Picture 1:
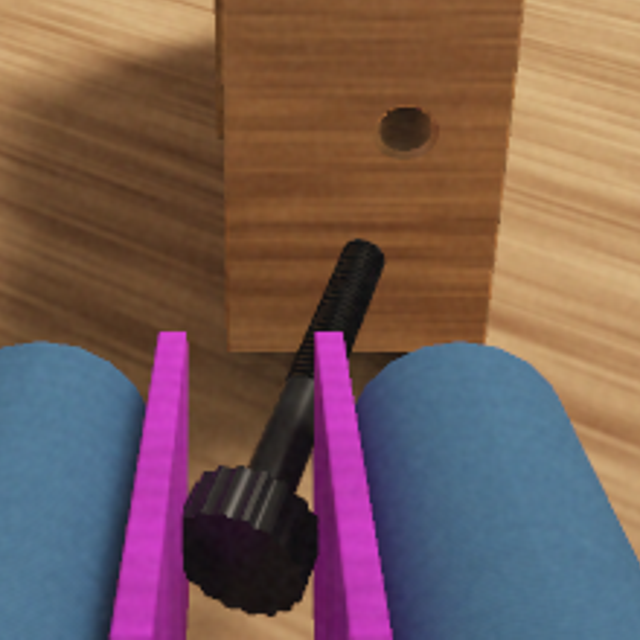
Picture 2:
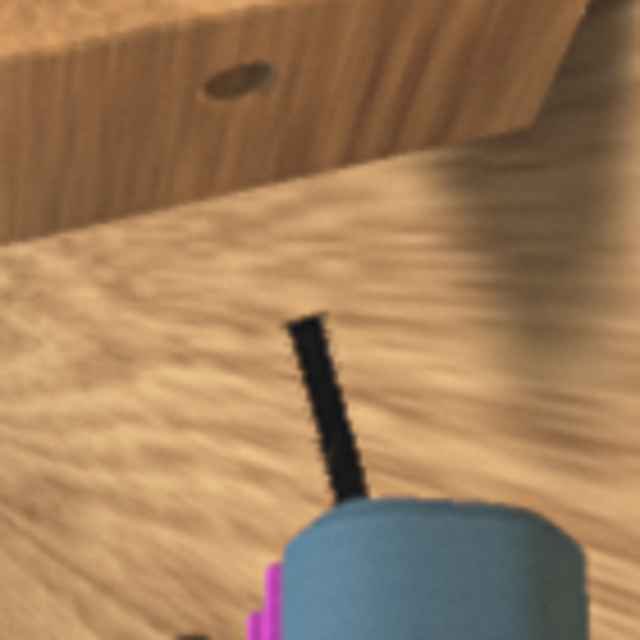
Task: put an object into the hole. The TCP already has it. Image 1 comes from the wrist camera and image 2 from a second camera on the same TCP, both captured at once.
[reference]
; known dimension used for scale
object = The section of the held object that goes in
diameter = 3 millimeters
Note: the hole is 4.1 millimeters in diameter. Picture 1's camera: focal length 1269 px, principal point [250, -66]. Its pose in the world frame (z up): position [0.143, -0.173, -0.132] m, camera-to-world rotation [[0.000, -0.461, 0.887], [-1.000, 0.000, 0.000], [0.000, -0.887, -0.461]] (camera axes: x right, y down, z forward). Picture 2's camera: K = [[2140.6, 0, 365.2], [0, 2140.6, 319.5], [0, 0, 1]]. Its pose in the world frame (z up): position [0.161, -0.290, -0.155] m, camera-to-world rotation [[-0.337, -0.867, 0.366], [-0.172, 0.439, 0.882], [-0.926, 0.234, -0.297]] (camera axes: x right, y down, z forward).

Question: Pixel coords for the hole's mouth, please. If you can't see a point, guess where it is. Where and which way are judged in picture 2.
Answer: [238, 87]
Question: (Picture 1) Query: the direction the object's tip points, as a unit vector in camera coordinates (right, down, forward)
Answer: [0.34, -0.44, 0.83]
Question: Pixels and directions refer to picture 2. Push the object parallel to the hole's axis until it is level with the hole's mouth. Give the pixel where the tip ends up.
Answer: [231, 124]
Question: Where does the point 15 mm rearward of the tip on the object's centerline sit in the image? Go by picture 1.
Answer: [292, 430]
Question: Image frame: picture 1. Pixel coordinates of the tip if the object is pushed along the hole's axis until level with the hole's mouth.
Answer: [350, 133]
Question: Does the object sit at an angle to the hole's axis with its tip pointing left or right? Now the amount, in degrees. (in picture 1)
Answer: 19.8 degrees right
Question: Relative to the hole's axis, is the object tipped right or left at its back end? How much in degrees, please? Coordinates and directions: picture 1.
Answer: 19.8 degrees left
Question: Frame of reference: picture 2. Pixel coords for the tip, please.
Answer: [303, 317]
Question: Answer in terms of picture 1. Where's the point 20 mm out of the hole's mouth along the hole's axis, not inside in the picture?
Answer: [441, 330]
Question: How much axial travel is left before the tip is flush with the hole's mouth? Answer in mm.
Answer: 13.3 mm
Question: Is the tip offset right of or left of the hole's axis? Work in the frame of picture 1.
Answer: Left
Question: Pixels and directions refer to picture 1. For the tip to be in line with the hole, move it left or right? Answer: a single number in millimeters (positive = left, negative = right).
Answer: -4.1
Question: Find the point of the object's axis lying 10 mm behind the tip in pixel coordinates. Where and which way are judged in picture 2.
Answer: [348, 485]
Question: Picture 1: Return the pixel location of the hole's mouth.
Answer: [406, 133]
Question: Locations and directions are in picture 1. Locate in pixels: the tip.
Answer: [364, 255]
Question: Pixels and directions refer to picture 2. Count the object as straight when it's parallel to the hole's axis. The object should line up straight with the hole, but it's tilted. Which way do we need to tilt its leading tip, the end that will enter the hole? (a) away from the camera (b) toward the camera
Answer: a
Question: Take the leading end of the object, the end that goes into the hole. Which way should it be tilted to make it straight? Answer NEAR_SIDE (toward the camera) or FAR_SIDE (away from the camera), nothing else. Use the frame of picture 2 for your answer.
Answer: FAR_SIDE
